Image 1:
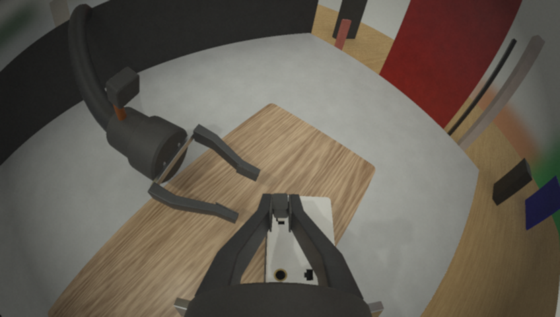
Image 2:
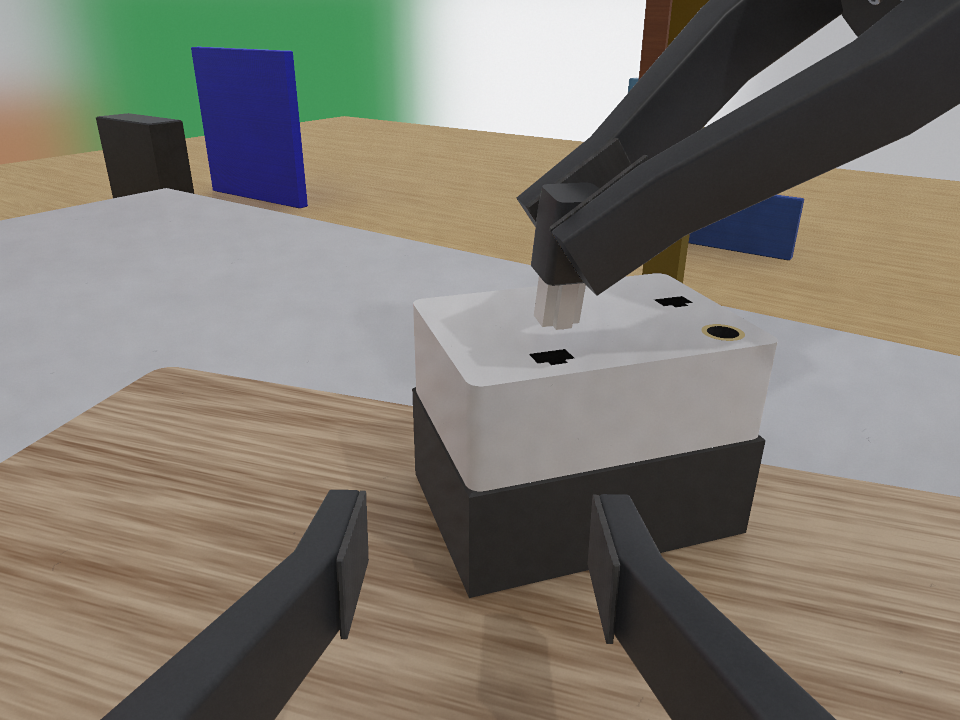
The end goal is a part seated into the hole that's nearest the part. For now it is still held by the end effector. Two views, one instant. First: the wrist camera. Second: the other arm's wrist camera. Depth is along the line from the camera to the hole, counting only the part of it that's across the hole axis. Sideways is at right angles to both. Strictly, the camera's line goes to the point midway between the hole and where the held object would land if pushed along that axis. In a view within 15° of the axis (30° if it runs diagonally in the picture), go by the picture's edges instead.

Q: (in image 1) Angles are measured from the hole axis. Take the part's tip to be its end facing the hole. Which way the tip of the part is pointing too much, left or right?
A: It points too much to the right.

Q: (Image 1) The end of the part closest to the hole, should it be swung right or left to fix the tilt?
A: It should be swung left.

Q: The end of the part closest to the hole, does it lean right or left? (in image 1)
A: It leans right.

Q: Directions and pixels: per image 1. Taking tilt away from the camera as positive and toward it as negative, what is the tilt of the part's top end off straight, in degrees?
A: -4°

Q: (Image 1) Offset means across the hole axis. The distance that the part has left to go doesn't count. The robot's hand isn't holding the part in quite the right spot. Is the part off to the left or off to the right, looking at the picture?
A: It's off to the left.

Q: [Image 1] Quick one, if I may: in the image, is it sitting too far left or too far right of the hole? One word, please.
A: left

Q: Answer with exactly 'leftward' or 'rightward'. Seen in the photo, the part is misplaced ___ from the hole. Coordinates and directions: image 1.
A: leftward
